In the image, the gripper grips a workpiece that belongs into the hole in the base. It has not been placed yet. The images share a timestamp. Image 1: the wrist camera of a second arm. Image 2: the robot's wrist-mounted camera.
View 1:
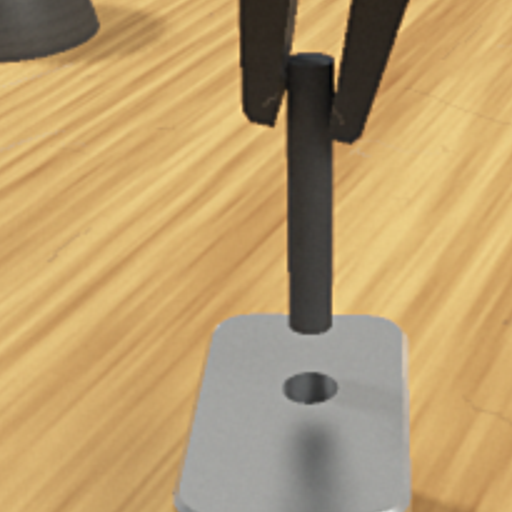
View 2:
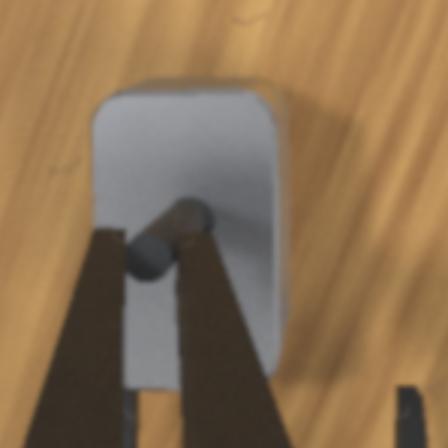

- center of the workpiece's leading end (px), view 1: [310, 324]
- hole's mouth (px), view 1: [310, 387]
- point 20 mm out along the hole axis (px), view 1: [305, 230]
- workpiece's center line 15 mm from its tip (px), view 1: [310, 198]
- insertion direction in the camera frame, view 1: [0.01, 0.85, 0.53]
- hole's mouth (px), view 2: [190, 221]
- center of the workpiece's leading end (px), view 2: [182, 222]
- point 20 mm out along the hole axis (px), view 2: [166, 252]
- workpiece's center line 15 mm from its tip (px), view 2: [166, 238]
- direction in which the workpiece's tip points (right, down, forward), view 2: [0.18, 0.08, 0.98]
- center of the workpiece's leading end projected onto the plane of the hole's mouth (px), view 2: [191, 211]
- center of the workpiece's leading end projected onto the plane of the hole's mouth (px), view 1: [311, 381]
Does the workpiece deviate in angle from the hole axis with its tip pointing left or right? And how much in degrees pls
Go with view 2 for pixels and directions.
left, 1°
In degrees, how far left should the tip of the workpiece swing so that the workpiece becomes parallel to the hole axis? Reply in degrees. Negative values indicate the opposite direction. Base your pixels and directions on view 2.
-1
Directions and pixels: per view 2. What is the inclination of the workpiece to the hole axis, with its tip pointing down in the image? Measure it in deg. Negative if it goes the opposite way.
3
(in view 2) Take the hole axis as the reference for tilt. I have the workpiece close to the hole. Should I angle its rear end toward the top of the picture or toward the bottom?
Bottom
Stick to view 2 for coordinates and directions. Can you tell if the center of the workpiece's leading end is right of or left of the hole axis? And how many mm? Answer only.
0 mm
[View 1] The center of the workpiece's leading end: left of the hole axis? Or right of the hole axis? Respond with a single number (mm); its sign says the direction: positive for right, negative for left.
0
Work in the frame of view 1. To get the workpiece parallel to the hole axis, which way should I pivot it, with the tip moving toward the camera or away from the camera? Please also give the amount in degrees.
away, 3°
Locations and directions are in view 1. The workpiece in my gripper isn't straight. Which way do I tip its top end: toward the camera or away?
Toward the camera.
